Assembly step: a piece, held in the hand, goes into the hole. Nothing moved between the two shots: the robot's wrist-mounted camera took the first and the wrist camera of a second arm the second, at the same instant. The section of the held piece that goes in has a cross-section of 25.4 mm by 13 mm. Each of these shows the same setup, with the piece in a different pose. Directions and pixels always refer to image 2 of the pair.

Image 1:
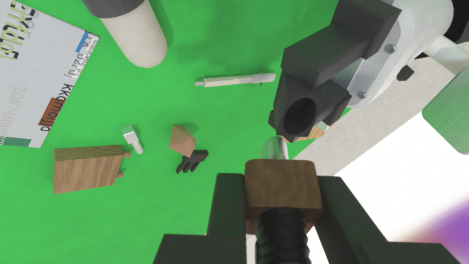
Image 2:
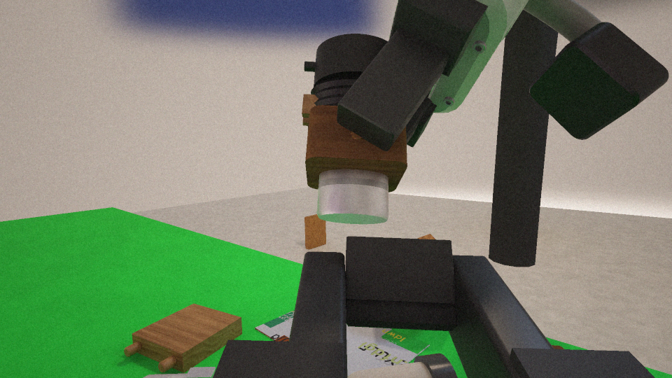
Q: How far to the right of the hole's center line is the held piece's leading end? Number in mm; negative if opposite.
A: -13.9

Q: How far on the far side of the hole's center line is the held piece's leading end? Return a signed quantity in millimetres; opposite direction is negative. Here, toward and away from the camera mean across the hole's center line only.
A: 10.2
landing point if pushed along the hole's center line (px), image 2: (351,250)
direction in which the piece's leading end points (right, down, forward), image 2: [-0.05, 0.93, -0.37]

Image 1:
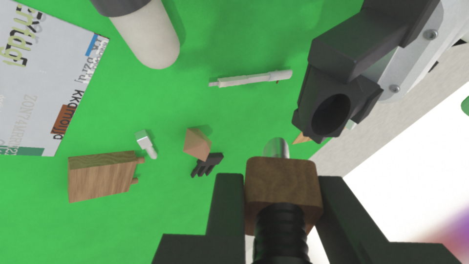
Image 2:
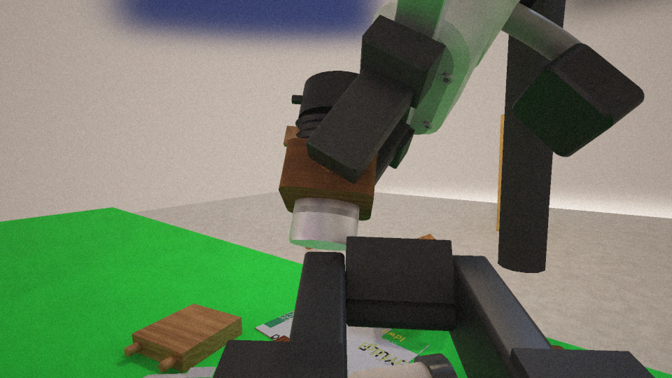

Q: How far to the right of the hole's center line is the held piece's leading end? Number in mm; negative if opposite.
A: -24.6

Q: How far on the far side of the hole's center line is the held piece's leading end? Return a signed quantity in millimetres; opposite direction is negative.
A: 20.6
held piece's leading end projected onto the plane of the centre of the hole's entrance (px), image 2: (321,255)
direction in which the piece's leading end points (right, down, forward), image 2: [-0.12, 0.91, -0.40]
